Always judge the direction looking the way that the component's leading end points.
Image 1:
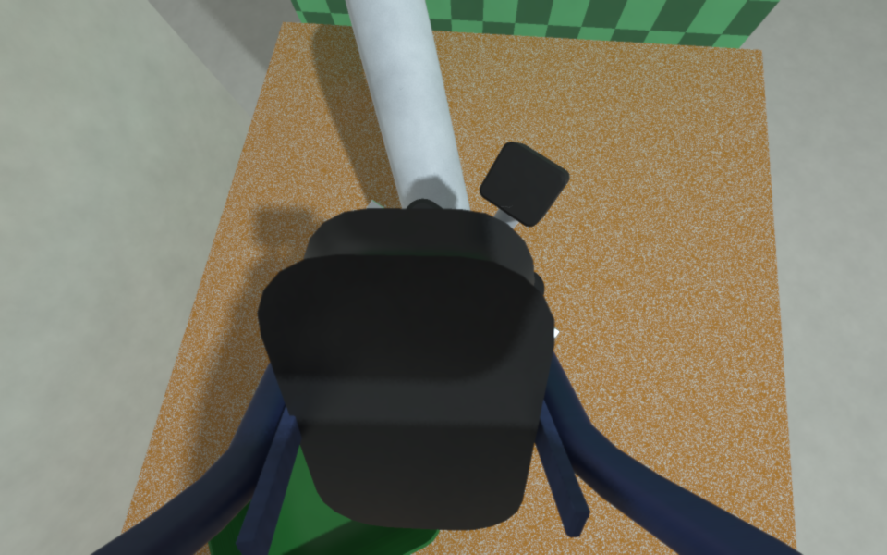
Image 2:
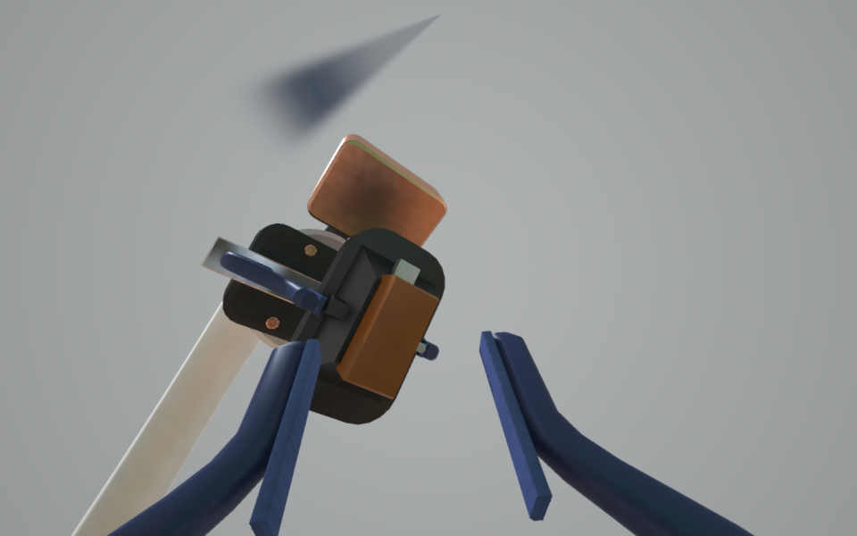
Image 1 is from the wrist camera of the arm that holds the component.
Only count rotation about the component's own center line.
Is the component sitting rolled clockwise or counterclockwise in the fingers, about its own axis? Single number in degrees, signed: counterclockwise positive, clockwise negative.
2
